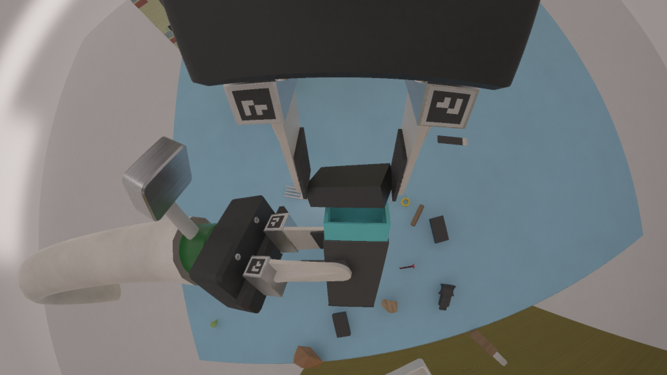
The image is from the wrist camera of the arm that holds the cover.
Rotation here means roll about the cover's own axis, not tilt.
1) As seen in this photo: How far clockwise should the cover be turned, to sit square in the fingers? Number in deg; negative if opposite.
-19
